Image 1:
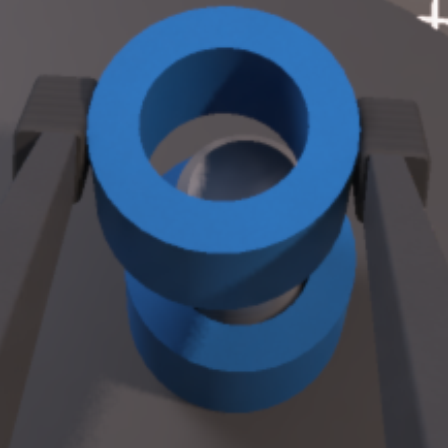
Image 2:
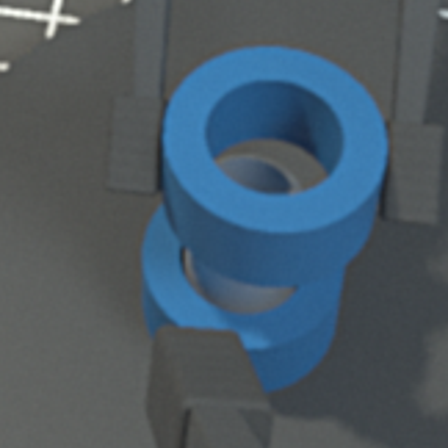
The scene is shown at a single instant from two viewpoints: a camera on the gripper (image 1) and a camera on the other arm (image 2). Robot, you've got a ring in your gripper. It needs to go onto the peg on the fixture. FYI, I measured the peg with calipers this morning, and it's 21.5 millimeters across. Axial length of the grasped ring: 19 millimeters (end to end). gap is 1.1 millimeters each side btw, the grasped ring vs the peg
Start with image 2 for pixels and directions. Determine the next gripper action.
Move the ring 3.6 mm left. Then push it straight on.
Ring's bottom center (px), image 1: [222, 184]
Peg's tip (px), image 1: [246, 192]
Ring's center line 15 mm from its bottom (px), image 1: [223, 136]
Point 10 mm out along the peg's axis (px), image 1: [248, 161]
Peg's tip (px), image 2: [246, 198]
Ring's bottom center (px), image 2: [267, 194]
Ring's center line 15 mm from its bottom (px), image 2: [272, 149]
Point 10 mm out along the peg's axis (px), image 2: [248, 169]
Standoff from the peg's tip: 2.2 mm
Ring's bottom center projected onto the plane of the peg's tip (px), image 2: [266, 201]
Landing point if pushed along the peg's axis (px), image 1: [222, 191]
